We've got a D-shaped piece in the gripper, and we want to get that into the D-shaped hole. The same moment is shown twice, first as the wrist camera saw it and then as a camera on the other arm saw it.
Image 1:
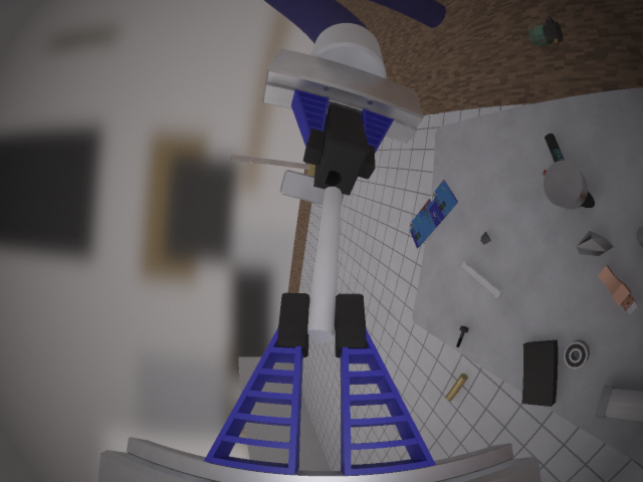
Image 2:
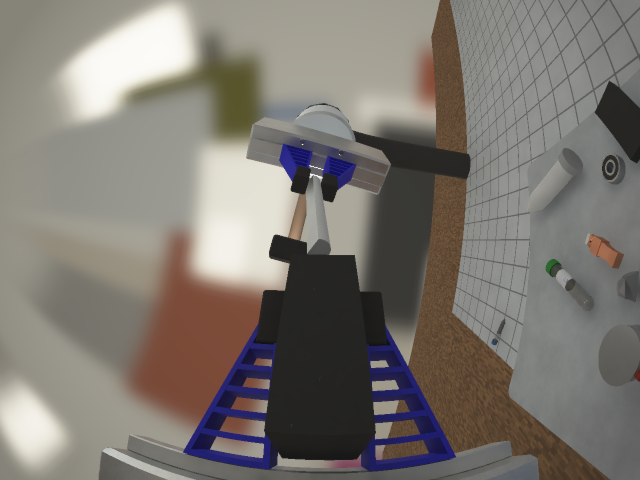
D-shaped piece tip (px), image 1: x=332, y=194
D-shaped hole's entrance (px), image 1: x=332, y=178
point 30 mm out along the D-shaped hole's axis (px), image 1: x=332, y=212
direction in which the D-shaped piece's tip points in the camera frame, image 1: [0.08, -0.69, 0.72]
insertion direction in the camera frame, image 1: [0.03, -0.73, 0.69]
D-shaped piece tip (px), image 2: x=318, y=249
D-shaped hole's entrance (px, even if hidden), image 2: x=315, y=272
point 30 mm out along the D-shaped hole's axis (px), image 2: x=317, y=231
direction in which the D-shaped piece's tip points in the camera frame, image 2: [0.05, 0.52, -0.85]
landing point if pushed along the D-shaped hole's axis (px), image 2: x=317, y=266
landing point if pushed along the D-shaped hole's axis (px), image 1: x=332, y=182
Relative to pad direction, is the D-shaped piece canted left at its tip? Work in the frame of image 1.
no
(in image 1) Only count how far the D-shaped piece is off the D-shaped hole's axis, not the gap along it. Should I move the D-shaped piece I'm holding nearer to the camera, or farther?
I should move it nearer.
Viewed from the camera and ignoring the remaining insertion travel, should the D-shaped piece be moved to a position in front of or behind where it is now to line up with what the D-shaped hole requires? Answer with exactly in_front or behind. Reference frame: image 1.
in_front
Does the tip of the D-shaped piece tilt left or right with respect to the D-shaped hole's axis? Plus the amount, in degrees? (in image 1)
right, 3.2°
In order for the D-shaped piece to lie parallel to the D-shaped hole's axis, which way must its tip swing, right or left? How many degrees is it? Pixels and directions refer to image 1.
left, 3.2°
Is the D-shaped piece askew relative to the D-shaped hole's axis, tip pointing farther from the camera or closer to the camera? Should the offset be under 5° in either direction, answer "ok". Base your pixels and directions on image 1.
ok
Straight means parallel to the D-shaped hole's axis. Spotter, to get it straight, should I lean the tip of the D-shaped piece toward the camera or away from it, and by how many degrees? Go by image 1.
Toward the camera, 3.0°
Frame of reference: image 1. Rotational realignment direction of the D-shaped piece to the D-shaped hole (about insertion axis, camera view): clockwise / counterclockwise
clockwise
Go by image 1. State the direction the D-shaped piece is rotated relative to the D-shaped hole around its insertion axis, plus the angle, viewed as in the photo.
counterclockwise, 34.2°
